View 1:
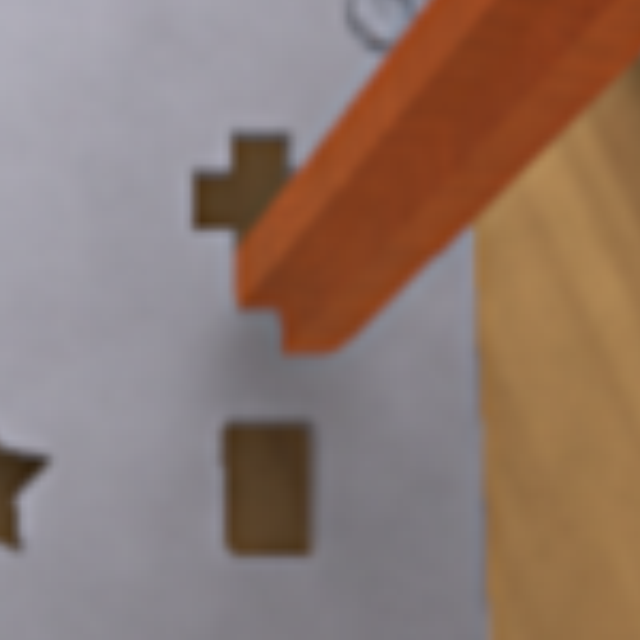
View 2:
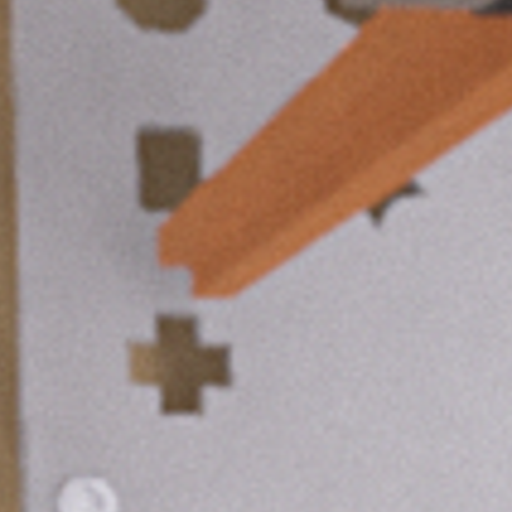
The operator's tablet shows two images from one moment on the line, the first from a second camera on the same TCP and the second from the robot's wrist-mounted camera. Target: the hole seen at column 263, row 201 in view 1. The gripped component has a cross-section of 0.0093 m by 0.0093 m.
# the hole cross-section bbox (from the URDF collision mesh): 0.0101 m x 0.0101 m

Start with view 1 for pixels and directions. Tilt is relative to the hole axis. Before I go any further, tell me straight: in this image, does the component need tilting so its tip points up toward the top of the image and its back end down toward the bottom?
Yes
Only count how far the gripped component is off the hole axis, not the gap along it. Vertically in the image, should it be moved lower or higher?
Higher
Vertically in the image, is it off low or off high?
Low
